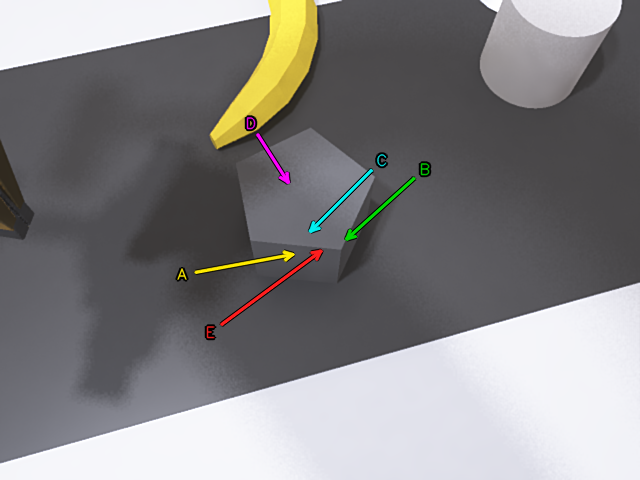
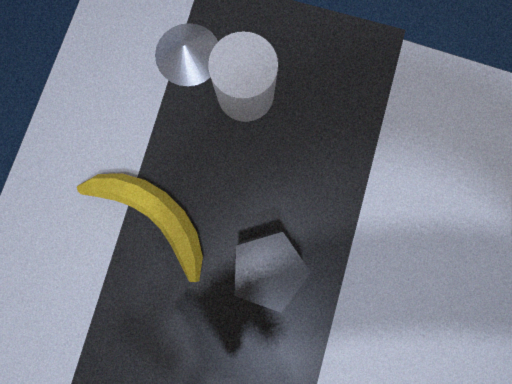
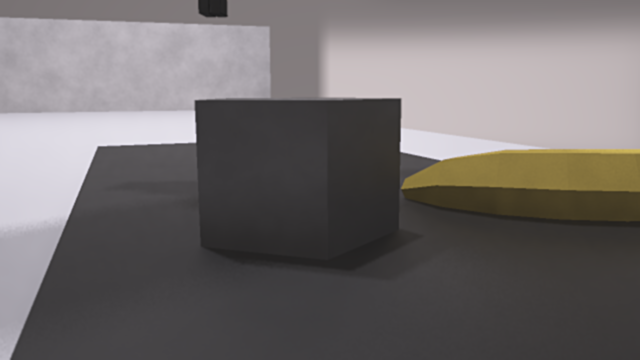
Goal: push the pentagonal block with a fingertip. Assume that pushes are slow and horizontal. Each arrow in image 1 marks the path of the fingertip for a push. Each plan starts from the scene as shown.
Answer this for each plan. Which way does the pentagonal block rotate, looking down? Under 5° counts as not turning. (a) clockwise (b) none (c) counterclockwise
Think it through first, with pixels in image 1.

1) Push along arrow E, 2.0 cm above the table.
Center of mass: (303, 211)
Path: (221, 324) to (320, 251)
Looking along the push, its line passes 2.2 cm right of the center of mass.
Pushing on the right turns it counterclockwise.
Answer: c

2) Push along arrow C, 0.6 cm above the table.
Center of mass: (303, 211)
Path: (371, 170) to (310, 231)
Looking along the push, its line passes 0.5 cm left of the center of mass.
Pushing on the left turns it clockwise.
Answer: a
